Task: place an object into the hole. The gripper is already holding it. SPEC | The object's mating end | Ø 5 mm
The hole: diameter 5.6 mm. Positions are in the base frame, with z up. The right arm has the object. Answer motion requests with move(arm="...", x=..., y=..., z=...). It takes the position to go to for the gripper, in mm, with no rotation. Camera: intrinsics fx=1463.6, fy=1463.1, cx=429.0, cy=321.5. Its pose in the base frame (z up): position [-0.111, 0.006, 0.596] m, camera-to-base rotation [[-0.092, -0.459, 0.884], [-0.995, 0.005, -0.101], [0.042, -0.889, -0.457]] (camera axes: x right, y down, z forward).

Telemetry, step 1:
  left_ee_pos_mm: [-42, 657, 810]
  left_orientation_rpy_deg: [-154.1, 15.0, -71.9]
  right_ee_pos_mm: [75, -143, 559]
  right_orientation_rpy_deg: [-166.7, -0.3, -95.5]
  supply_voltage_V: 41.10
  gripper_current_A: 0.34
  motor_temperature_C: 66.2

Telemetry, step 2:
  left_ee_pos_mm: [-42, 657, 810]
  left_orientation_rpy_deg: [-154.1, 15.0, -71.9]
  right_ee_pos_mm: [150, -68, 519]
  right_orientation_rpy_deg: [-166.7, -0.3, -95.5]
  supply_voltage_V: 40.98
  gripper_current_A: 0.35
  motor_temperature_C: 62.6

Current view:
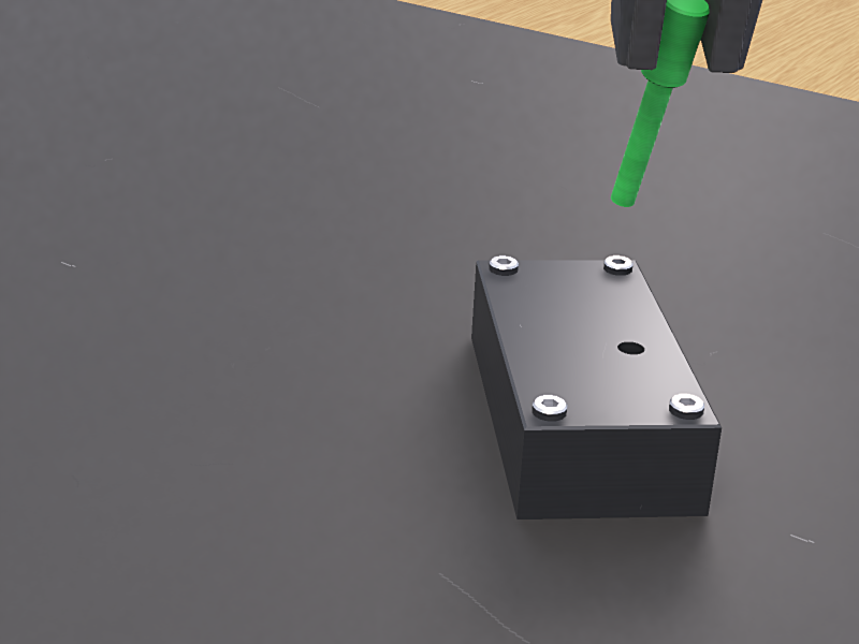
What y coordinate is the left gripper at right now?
657
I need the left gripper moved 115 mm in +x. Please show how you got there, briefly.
Now at [-42, 657, 810]
Move by [115, 0, 0]
x: -42 + 115 = 73
y: 657 + 0 = 657
z: 810 + 0 = 810
Answer: move(arm="left", x=73, y=657, z=810)
